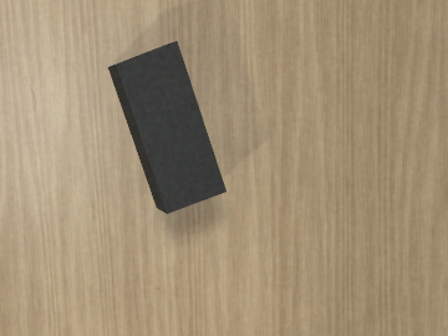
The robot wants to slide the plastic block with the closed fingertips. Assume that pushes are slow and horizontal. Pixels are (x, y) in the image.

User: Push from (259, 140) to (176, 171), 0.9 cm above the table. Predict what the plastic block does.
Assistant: It slides, and turns clockwise by about 35° (seen from above).
